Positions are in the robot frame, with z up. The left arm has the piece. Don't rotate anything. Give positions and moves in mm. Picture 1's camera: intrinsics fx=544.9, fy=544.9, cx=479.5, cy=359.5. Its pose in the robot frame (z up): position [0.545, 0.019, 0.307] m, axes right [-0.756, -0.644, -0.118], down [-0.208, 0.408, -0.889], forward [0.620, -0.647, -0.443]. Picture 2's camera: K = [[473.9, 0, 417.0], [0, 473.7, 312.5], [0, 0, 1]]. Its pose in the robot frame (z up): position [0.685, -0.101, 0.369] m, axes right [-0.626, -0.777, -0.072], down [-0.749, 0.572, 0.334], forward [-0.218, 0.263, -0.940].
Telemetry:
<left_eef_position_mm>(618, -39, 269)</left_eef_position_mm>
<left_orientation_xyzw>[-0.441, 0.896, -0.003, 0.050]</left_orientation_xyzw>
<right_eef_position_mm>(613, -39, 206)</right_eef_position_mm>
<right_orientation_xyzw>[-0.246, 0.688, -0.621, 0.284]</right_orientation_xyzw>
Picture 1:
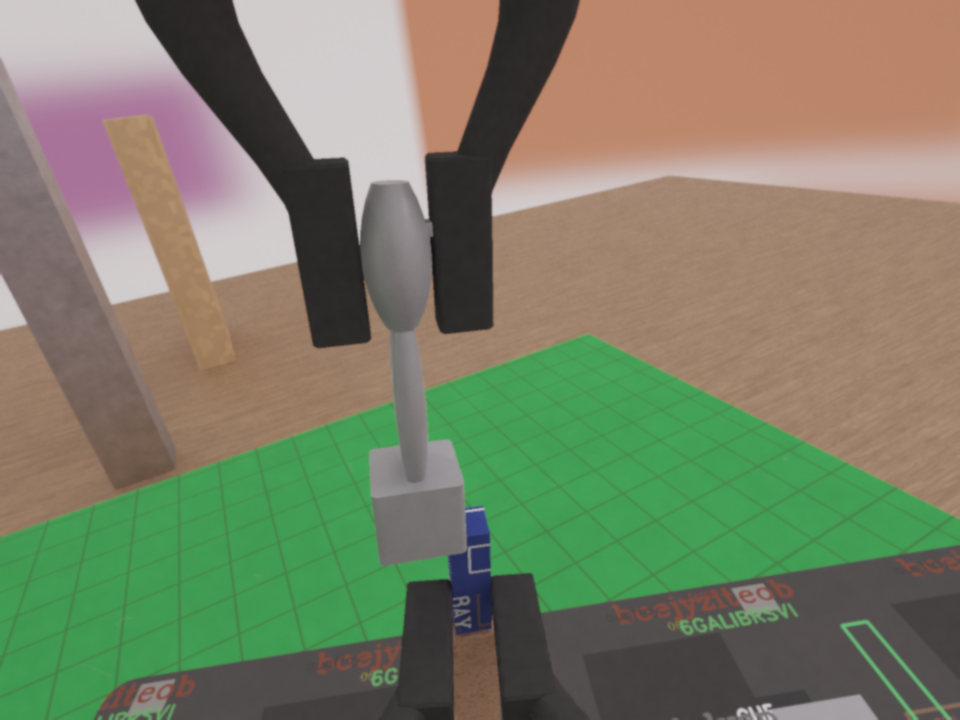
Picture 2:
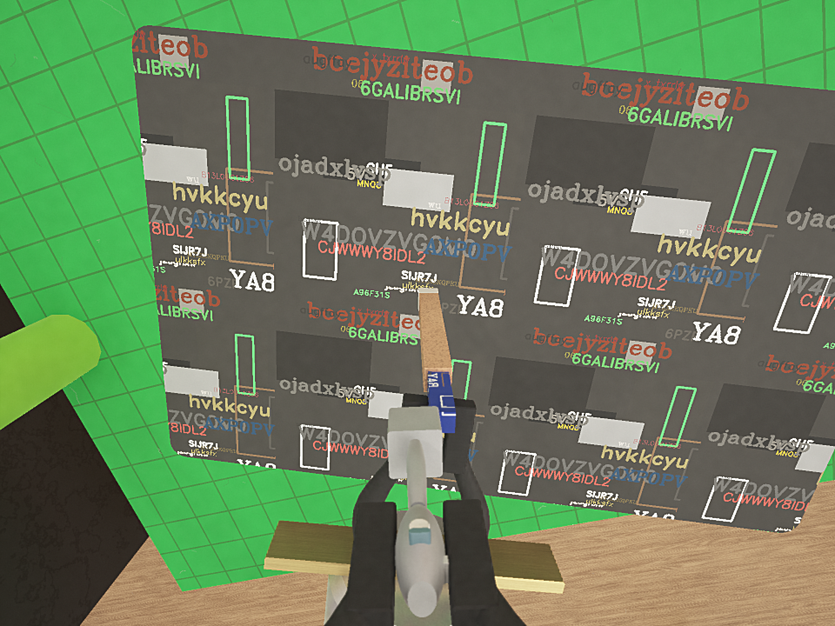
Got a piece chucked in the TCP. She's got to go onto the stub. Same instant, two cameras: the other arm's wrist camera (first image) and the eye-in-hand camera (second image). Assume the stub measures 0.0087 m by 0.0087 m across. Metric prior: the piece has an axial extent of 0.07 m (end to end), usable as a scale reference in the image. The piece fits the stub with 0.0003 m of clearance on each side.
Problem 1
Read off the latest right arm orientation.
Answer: [-0.246, 0.688, -0.621, 0.284]
